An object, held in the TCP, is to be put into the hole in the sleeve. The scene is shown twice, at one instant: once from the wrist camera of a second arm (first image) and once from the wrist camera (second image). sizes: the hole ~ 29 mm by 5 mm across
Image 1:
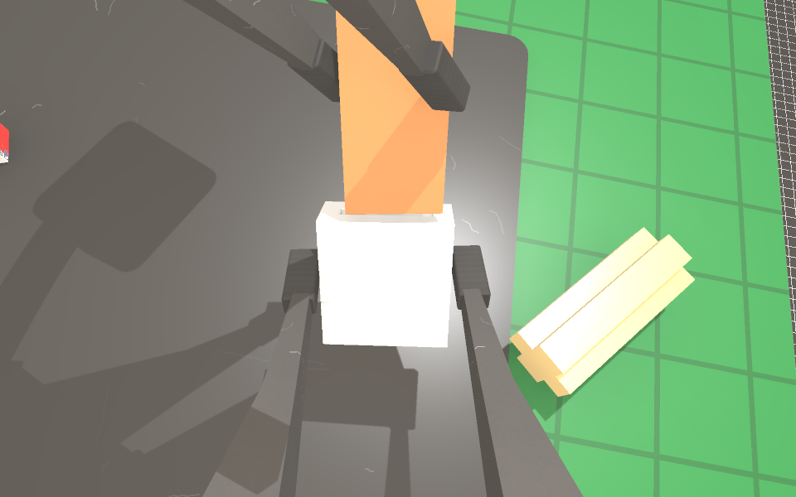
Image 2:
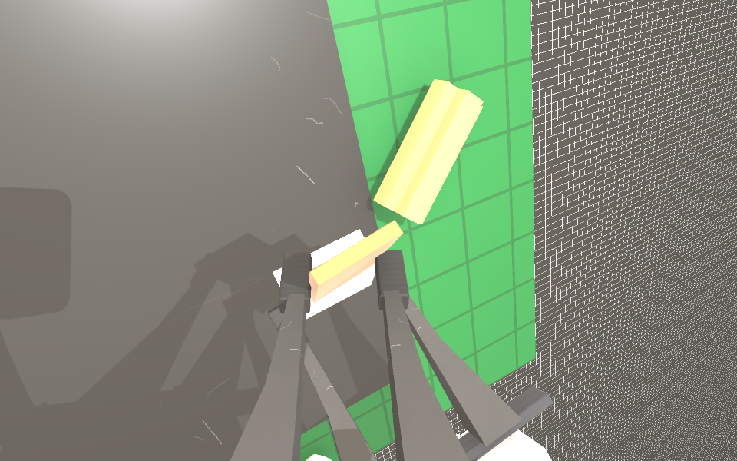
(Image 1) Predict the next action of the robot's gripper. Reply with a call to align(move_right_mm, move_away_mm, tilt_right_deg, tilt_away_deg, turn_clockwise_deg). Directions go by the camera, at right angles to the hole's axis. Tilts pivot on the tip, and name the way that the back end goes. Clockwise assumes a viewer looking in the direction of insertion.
align(-2.2, 8.2, 0, 7, 5)

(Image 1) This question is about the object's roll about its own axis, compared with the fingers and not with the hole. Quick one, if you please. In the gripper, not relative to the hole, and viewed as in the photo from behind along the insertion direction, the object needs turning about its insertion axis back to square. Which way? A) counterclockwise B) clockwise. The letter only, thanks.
B

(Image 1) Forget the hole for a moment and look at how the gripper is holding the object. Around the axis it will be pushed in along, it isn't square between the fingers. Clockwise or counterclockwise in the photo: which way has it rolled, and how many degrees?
counterclockwise, 31 degrees
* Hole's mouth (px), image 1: (386, 212)
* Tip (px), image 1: (393, 210)
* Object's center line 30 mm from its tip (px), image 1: (394, 110)
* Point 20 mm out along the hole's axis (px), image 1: (386, 149)
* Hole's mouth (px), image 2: (326, 267)
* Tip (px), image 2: (340, 279)
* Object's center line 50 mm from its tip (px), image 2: (351, 261)
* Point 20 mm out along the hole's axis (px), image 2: (325, 255)
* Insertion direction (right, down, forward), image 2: [-0.08, 0.31, 0.95]
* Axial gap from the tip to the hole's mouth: 3.6 mm
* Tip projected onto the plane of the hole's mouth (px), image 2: (340, 281)
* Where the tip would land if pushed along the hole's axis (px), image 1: (393, 222)

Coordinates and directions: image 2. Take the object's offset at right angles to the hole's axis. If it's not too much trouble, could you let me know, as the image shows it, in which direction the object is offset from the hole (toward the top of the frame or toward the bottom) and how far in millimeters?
Toward the bottom of the frame, 5.9 mm

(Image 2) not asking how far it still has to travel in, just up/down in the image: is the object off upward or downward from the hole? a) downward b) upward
a
